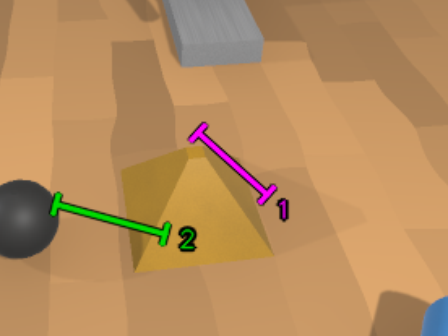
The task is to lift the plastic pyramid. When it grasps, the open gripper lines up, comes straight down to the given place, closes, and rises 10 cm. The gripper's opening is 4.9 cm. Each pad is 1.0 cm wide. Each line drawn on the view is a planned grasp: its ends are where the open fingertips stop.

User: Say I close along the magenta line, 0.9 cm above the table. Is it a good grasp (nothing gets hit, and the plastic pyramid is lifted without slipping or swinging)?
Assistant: No.
